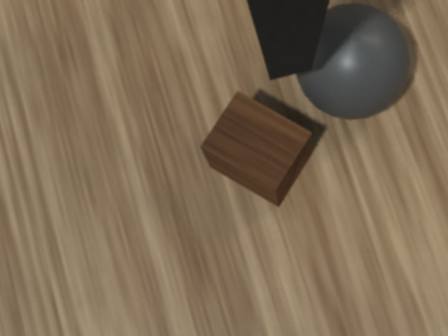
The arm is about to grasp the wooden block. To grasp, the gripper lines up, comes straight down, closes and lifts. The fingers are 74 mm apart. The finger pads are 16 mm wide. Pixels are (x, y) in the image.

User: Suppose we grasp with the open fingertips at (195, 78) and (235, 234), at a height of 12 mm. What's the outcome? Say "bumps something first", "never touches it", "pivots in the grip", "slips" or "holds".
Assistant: slips
